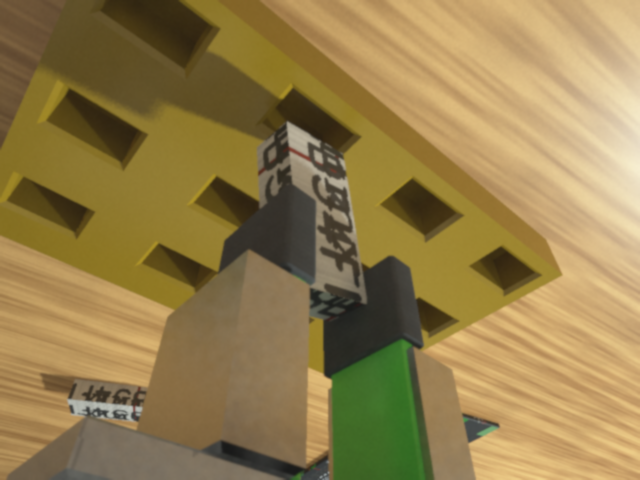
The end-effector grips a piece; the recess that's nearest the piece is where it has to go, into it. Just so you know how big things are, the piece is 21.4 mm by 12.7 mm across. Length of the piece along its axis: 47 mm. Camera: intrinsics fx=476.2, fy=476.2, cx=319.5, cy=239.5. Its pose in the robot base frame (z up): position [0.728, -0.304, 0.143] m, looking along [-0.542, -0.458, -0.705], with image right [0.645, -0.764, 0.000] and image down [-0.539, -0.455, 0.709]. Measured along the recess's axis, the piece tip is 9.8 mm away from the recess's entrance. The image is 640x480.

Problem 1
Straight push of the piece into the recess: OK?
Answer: No. Swing the piece's back end 7 degrees left and 15 degrees towards the camera, pivoting on its tip. Turn it 3 degrees counterclockwise, as seen from its back end. Move the piece 2 mm right. Then guide it straight in.
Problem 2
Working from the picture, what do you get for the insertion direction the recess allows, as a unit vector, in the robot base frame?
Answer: [0.00, 0.00, -1.00]
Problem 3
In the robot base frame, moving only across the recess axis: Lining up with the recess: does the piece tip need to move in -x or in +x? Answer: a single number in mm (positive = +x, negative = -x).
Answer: 1
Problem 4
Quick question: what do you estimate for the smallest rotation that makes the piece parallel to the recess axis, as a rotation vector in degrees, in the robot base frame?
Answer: [-14, 8, 0]
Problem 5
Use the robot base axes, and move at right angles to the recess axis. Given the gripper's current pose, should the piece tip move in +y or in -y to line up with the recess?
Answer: -y
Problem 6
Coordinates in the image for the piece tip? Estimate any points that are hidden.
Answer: [301, 150]
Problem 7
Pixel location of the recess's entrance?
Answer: [308, 131]
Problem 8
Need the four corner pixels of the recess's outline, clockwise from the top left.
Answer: [292, 90], [354, 137], [322, 168], [261, 125]
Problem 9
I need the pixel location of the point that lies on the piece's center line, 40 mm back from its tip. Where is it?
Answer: [314, 278]
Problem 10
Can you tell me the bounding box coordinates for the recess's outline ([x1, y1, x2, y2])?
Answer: [261, 90, 354, 168]
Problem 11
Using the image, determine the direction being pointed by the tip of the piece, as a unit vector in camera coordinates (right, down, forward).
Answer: [-0.10, -0.86, 0.49]
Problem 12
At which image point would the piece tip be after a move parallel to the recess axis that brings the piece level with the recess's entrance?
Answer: [301, 131]
